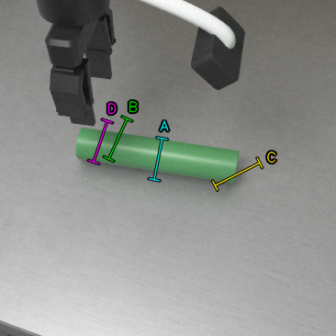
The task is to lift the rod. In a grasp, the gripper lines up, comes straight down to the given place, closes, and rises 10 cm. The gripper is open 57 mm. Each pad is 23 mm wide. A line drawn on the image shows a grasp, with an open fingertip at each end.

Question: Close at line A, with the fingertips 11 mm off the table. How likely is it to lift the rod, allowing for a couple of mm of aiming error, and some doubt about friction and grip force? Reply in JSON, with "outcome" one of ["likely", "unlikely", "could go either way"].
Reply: {"outcome": "likely"}
